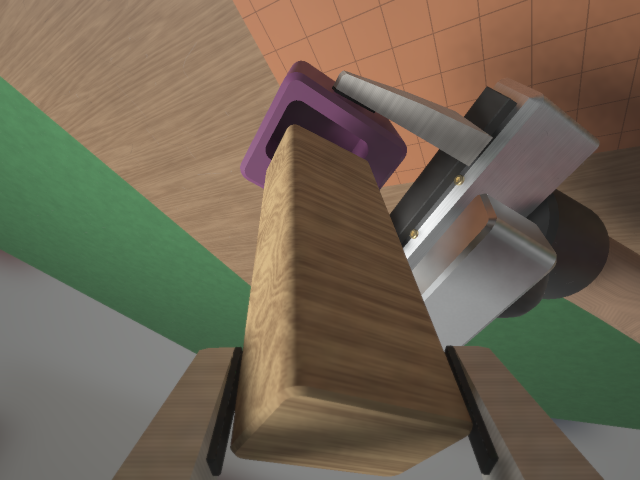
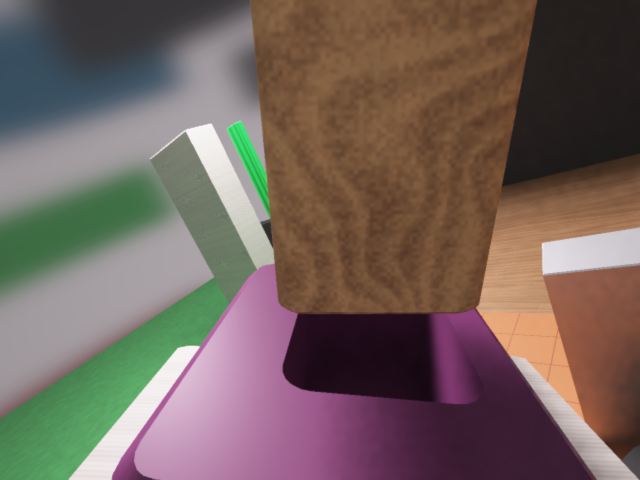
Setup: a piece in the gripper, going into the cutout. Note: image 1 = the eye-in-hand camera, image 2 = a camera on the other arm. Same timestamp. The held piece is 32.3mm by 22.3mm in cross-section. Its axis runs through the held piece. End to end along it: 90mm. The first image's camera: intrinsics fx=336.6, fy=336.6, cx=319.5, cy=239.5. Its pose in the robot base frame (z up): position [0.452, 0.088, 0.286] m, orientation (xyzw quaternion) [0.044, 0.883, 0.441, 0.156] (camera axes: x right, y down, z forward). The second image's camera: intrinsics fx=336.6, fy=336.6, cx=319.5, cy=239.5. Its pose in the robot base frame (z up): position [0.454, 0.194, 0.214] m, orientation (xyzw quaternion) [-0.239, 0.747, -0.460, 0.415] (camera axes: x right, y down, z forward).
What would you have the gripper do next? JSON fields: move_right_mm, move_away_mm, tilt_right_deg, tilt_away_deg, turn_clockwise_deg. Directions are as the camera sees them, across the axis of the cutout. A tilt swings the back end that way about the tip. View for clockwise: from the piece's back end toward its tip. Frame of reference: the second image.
{"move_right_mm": 2.0, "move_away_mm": 1.9, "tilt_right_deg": 2, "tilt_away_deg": 6, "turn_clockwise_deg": 3}
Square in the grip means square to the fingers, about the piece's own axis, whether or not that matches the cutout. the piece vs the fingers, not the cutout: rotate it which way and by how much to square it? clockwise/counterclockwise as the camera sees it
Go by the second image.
counterclockwise, 29°
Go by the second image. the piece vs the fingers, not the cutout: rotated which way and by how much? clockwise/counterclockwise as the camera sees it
clockwise, 29°
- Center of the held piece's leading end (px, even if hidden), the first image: (317, 168)
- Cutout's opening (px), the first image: (316, 150)
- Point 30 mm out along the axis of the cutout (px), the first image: (316, 182)
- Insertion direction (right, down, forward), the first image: [0.00, -0.55, 0.84]
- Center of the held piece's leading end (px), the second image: (366, 251)
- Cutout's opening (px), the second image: (373, 317)
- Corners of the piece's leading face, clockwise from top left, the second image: (305, 218), (413, 216), (476, 313), (283, 313)
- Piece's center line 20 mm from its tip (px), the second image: (370, 108)
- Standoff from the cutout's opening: 12 mm
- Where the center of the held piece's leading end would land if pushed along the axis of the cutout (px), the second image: (360, 322)
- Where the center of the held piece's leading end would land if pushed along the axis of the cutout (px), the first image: (317, 157)
